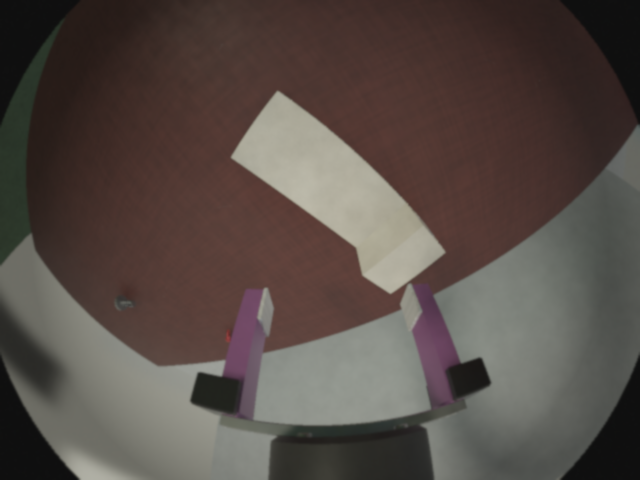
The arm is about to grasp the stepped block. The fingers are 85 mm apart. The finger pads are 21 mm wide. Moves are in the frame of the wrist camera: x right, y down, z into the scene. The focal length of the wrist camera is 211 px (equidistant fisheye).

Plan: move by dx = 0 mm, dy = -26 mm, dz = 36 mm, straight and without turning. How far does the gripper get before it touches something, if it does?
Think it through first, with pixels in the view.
Path of the gripper's tip: (338, 298) to (334, 253)
Height above the table: 72 mm to 28 mm
After 28 mm, a finger hits the stepped block at (391, 275).
Answer: About 28 mm
